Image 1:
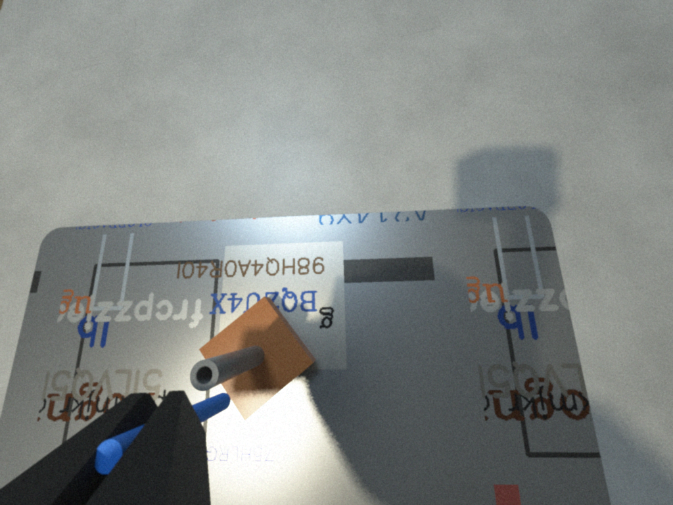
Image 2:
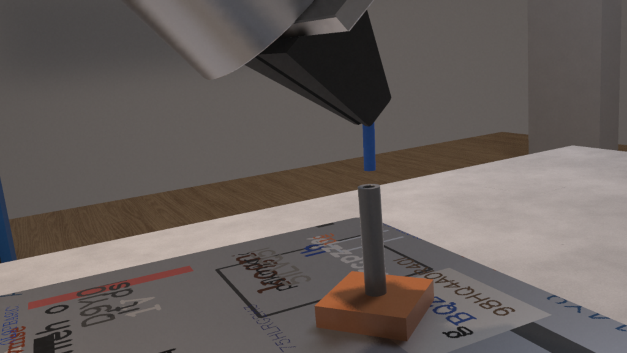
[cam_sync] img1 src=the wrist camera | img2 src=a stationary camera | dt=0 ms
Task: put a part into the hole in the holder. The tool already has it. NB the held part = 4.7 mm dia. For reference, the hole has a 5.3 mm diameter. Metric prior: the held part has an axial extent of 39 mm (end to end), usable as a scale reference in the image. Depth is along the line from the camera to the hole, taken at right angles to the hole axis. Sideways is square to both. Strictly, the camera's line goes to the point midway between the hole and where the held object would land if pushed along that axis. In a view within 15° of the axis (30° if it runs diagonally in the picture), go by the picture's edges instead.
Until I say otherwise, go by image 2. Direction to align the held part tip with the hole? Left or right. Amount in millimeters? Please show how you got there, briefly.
Leading end at (369, 170), hole at (368, 186)
Gap along the axis ≈ 9.5 mm
Pushed straight in, it lands at (371, 193)
Its miss has a component of 2.0 px right
Scale that way ≈ 2.42 px/mm
Offset = 2.0 / 2.42 = 0.8 mm
Answer: 0.8 mm left
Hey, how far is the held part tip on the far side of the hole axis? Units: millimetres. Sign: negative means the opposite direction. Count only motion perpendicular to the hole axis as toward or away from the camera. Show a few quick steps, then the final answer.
Image 2: leading end at (369, 170), hole at (368, 186)
Image 1: leading end at (222, 401), hole at (204, 375)
Let g be the gap along the axis, d the offset away from image 2's camera, and s the offset to the right in image 2
s ≈ 0.8 mm
In image 2 it looks 6.5 mm out along the axis: 0.97 g + 0.23 d = 6.5
In image 1 it looks 8.6 mm across the axis (down is positive): -0.75 d - 0.66 s = 8.6
Solving: g = 9.6 mm, d = -12.2 mm
Answer: -12.2
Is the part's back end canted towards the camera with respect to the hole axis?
no
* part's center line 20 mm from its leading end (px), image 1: (179, 422)
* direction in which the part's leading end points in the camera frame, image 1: [0.09, 0.29, 0.95]
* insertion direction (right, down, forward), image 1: [0.07, 0.24, 0.97]
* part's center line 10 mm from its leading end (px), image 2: (369, 145)
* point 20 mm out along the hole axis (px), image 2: (365, 139)
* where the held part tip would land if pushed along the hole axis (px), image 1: (236, 392)
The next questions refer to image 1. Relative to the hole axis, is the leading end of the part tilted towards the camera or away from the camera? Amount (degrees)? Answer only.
0 degrees
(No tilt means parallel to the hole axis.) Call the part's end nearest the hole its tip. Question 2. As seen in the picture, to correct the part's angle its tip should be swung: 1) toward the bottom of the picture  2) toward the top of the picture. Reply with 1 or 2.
2
